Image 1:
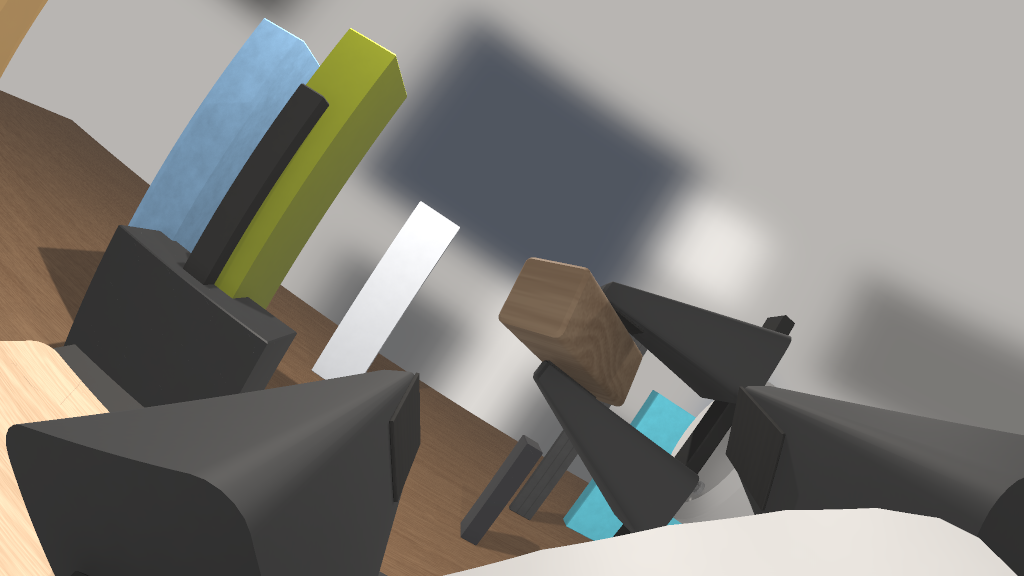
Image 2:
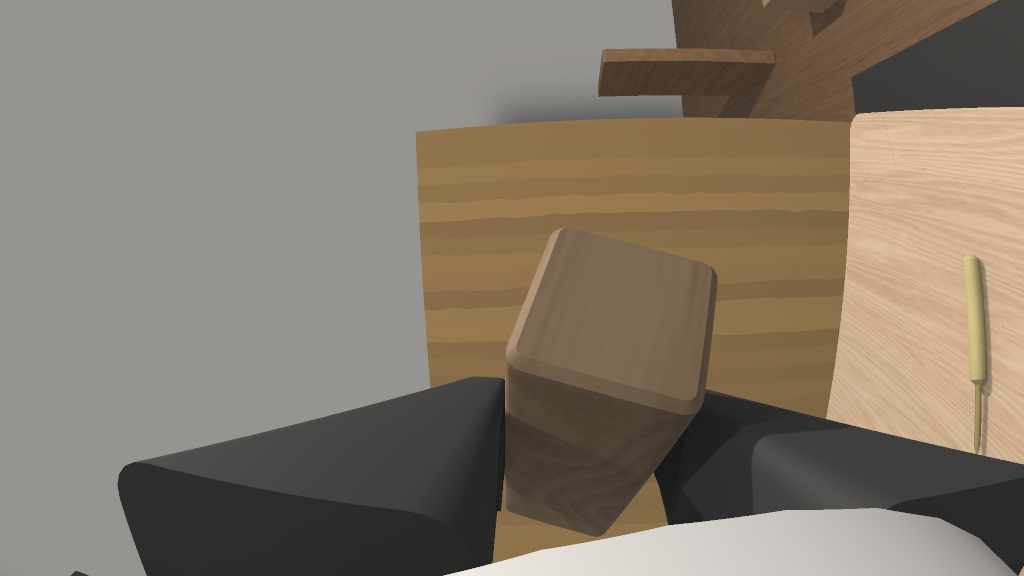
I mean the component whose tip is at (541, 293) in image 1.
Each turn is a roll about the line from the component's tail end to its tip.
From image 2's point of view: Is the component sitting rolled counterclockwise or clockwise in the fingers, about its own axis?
clockwise
